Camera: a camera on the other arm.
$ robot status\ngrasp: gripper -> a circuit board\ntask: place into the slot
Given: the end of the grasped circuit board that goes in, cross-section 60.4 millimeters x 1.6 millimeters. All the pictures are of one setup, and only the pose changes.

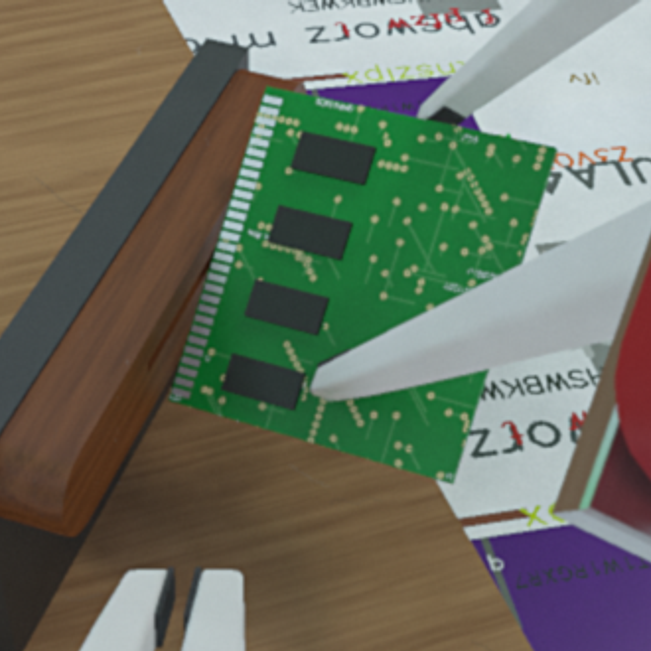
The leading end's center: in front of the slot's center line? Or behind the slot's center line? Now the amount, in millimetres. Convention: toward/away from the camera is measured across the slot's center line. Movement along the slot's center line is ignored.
In front, 2.0 mm
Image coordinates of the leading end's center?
[218, 244]

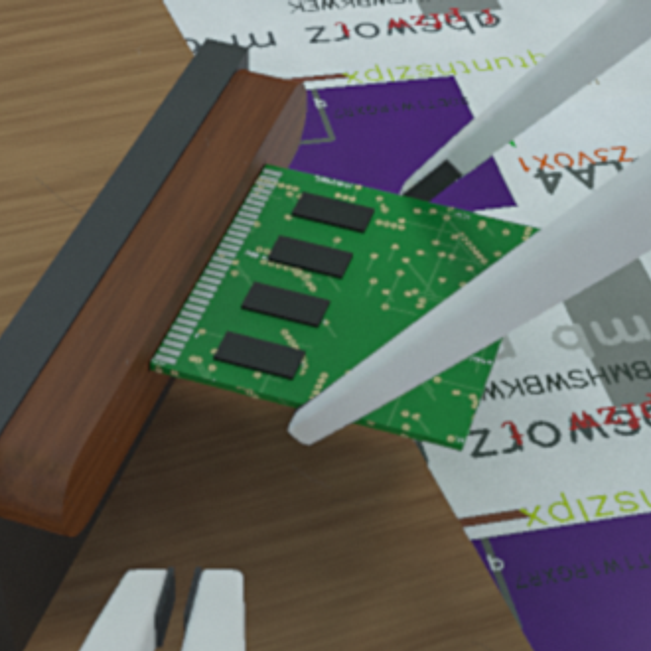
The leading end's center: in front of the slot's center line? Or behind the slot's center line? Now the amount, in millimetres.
0.0 mm
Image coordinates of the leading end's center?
[211, 260]

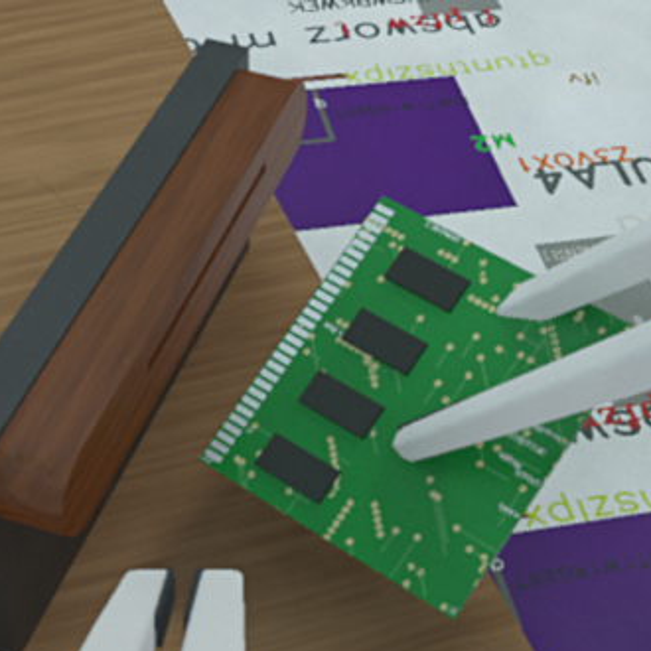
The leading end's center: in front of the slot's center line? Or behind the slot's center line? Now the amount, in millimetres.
Behind, 0.5 mm
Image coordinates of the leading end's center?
[292, 327]

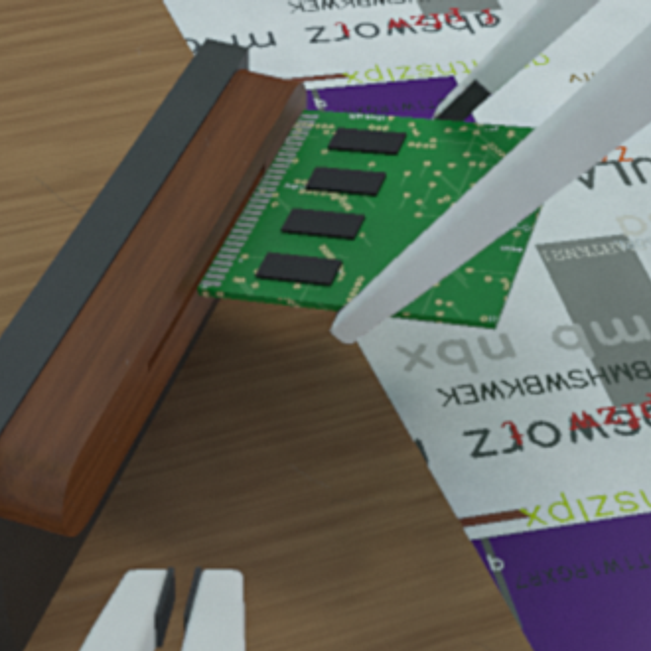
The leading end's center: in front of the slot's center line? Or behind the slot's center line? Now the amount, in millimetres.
Behind, 17.9 mm
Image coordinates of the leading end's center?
[253, 196]
